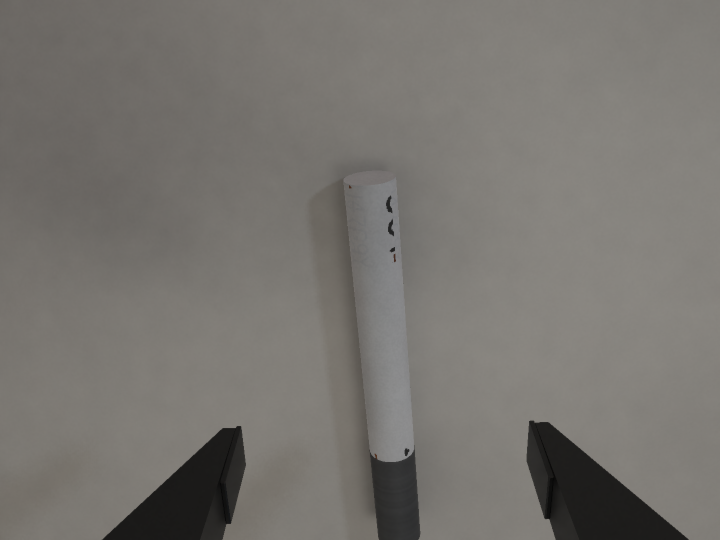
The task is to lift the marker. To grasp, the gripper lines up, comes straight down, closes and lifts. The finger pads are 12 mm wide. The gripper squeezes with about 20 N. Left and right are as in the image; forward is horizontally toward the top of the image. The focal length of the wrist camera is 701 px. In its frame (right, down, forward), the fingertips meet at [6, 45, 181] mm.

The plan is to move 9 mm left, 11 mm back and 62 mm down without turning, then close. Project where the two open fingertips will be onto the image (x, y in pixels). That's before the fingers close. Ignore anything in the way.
[250, 361] and [462, 356]

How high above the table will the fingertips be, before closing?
4 mm

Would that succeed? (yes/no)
yes
